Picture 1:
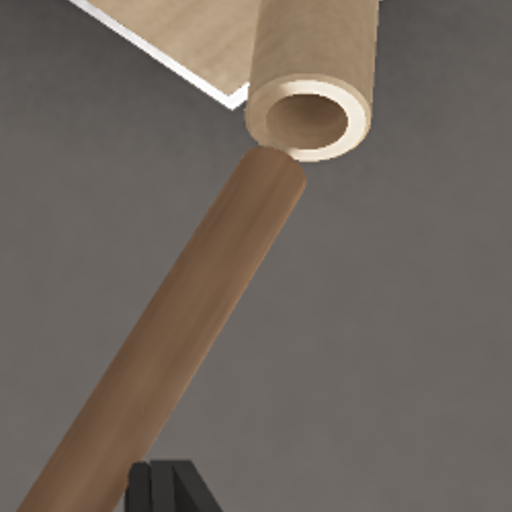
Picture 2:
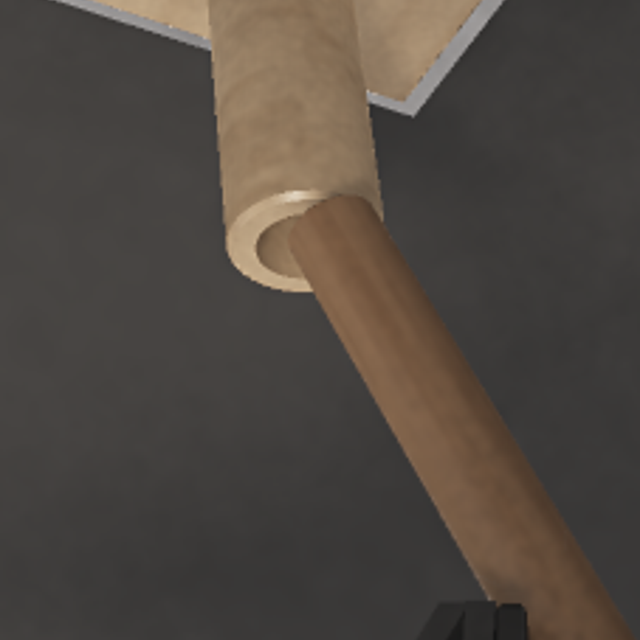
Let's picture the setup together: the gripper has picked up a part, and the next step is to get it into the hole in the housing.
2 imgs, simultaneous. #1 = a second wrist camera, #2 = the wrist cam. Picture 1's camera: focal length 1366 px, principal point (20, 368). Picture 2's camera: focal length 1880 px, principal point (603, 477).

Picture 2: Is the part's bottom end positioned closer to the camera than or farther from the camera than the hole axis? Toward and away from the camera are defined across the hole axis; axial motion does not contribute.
closer
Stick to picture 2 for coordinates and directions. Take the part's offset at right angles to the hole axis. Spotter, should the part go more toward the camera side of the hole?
No
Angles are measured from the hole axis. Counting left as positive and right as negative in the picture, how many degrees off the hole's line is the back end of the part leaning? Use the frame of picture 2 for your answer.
-19°
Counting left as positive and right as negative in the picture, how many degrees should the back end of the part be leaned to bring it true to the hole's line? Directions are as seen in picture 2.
19°
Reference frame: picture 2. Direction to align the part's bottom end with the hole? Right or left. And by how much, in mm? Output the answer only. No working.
left, 1 mm
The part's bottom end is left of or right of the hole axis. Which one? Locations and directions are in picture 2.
right
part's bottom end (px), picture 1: (274, 170)
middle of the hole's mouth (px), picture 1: (306, 122)
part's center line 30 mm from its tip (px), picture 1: (104, 447)
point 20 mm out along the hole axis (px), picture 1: (286, 326)
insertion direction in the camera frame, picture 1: [0.18, -0.83, 0.53]
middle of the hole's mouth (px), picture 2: (307, 247)
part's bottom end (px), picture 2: (329, 225)
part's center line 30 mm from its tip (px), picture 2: (561, 618)
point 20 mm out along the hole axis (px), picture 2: (336, 518)
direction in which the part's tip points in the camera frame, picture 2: [-0.48, -0.76, 0.44]
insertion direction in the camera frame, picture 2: [-0.16, -0.84, 0.51]
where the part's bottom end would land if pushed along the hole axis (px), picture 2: (327, 201)
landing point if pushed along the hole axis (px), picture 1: (276, 153)
